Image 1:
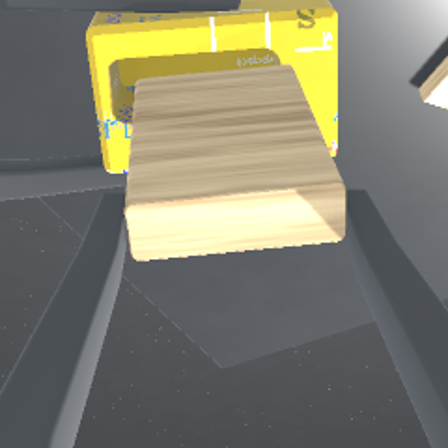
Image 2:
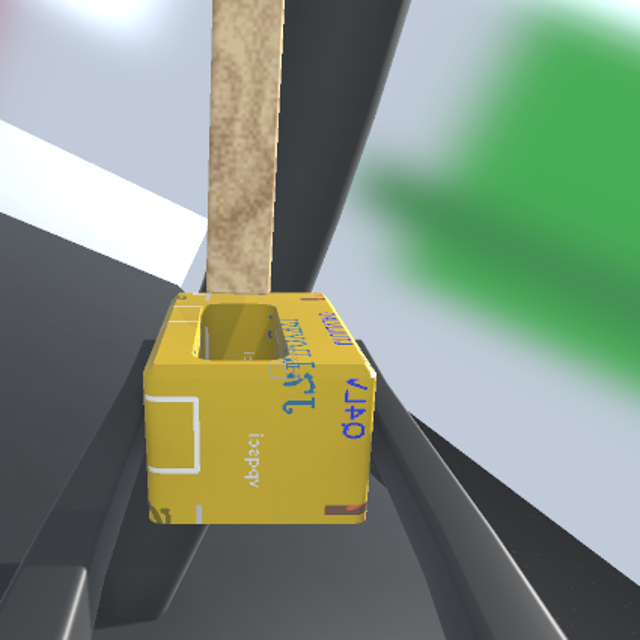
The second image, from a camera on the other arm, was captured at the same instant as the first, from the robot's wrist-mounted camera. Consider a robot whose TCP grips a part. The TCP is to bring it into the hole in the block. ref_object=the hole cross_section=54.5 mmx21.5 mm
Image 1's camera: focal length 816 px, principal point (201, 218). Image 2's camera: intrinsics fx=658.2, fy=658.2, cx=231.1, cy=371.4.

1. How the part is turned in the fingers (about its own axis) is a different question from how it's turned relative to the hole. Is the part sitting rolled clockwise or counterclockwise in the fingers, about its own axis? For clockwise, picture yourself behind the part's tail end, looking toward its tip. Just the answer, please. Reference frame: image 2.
counterclockwise
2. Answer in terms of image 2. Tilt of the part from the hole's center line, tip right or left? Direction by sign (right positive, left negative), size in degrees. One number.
-2
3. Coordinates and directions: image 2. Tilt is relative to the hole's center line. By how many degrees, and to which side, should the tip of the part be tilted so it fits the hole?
2° to the right
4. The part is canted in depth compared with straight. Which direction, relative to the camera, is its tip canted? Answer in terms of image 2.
Toward the camera
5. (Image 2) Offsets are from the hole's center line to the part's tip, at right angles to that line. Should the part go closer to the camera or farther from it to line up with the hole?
Closer
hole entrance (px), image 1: (194, 86)
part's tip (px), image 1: (215, 93)
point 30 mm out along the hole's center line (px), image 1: (193, 119)
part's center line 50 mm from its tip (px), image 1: (227, 164)
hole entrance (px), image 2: (239, 327)
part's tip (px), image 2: (235, 278)
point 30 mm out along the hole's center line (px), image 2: (239, 205)
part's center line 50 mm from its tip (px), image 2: (243, 66)
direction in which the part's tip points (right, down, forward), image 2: [-0.03, 0.96, 0.28]
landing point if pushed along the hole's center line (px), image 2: (235, 321)
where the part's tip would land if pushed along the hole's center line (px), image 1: (215, 82)
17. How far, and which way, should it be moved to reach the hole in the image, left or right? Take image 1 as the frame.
7 mm left
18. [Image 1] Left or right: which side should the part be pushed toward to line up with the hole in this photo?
left
